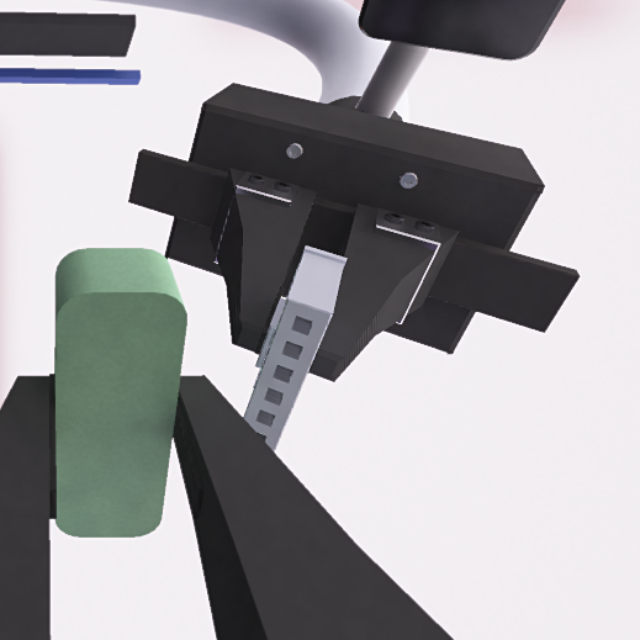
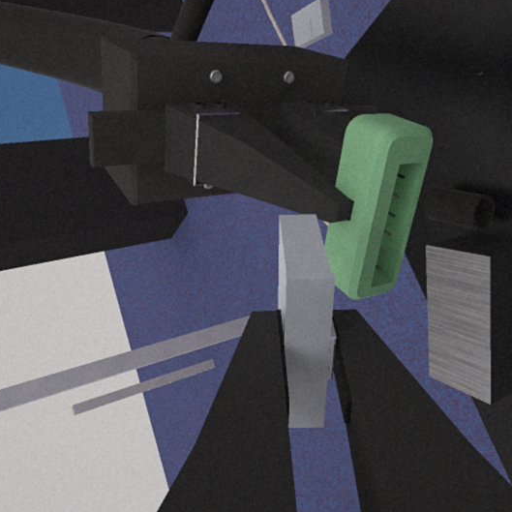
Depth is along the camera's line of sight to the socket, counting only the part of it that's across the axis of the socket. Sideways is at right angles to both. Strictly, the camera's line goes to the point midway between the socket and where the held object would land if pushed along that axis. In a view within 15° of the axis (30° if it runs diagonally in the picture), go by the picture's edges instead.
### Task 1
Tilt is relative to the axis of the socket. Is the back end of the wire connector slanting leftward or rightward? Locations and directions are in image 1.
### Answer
It slants rightward.

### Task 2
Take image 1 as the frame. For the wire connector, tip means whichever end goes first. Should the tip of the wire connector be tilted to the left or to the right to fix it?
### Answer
The tip should be tilted to the right.

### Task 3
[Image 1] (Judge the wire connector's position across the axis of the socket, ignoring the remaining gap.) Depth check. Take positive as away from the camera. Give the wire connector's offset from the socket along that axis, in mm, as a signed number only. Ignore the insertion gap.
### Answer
+19

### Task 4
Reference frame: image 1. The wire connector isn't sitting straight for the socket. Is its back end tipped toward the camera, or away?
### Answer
Away

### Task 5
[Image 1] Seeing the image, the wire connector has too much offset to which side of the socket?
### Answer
The right

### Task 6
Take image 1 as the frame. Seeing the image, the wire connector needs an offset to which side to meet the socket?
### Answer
The left

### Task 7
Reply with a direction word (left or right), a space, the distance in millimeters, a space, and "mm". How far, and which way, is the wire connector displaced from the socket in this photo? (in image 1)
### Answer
right 34 mm
